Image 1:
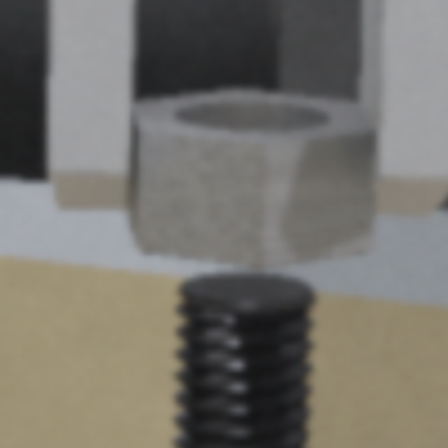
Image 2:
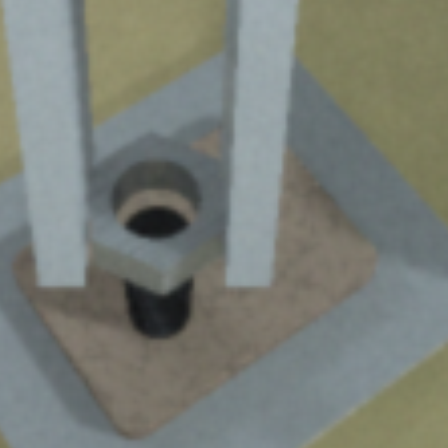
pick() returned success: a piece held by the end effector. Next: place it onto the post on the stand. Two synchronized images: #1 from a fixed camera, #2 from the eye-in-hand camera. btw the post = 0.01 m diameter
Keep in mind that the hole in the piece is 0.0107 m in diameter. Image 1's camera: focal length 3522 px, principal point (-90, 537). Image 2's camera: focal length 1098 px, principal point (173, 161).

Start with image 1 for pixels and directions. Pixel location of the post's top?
(246, 286)

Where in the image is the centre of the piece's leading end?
(247, 238)

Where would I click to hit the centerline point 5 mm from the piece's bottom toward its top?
(250, 166)

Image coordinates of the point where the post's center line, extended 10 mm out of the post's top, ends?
(250, 143)

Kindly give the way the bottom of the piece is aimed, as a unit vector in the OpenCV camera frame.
[0.00, 0.95, 0.31]

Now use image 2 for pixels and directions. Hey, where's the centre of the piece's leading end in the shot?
(156, 227)

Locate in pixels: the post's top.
(157, 238)

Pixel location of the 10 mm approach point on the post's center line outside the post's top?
(156, 205)

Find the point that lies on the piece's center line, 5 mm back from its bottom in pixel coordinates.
(156, 210)

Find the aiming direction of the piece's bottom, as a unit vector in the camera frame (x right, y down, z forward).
[0.00, 0.46, 0.89]

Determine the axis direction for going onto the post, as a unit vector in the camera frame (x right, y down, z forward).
[0.00, 0.46, 0.89]

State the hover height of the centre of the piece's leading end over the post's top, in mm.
3 mm

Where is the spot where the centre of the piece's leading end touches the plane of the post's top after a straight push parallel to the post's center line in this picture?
(157, 238)

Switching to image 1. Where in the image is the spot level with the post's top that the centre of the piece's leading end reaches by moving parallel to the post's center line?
(246, 286)

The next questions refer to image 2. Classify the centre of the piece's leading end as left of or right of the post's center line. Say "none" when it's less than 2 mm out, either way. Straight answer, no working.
none

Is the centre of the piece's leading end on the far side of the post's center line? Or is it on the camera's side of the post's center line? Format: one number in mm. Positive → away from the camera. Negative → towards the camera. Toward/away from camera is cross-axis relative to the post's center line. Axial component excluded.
0

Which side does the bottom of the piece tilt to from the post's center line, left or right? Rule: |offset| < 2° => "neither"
neither

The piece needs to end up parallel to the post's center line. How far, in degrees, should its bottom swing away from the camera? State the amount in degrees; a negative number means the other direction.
0
